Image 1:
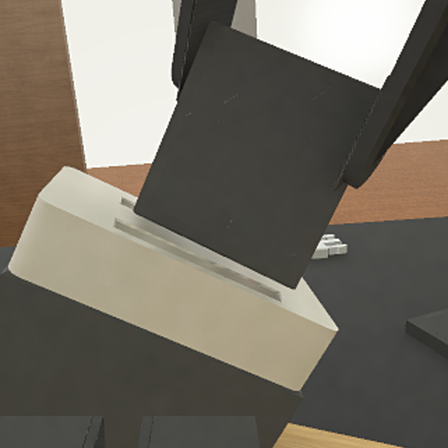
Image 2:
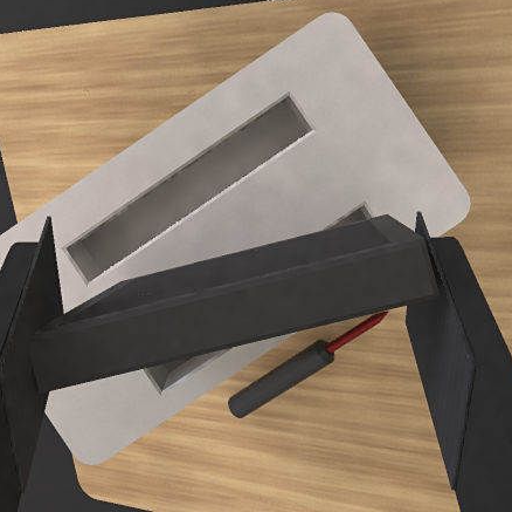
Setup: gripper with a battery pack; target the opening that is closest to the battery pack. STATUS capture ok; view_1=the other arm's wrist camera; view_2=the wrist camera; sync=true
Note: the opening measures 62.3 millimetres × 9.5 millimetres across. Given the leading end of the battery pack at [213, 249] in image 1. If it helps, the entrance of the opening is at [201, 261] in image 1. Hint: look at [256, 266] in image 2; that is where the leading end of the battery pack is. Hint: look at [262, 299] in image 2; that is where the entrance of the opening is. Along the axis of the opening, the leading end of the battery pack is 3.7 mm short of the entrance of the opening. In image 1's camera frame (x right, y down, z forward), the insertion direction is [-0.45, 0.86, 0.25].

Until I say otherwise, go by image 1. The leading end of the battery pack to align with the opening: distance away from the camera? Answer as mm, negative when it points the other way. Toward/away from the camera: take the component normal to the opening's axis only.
-7.7
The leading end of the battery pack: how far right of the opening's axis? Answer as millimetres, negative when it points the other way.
1.5
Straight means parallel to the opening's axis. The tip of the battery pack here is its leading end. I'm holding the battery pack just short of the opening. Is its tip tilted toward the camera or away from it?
Toward the camera.
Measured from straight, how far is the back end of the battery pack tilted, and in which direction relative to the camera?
2°, away from the camera
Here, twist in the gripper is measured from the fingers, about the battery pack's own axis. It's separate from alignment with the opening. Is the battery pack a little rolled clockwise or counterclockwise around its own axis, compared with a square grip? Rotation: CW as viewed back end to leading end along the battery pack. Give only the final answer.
Counterclockwise
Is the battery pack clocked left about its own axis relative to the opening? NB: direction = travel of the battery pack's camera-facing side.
Yes
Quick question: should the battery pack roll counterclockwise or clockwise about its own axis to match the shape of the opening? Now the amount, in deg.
Counterclockwise, 20 degrees
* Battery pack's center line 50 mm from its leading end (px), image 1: [275, 112]
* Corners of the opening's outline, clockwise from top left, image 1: [117, 218], [278, 291], [284, 303], [115, 227]
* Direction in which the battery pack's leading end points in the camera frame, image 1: [-0.39, 0.89, 0.22]
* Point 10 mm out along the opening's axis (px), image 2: [262, 306]
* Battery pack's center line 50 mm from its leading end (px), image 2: [236, 300]
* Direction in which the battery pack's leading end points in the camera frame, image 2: [0.11, 0.01, 0.99]
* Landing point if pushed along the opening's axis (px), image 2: [256, 264]
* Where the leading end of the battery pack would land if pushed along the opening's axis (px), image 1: [208, 258]
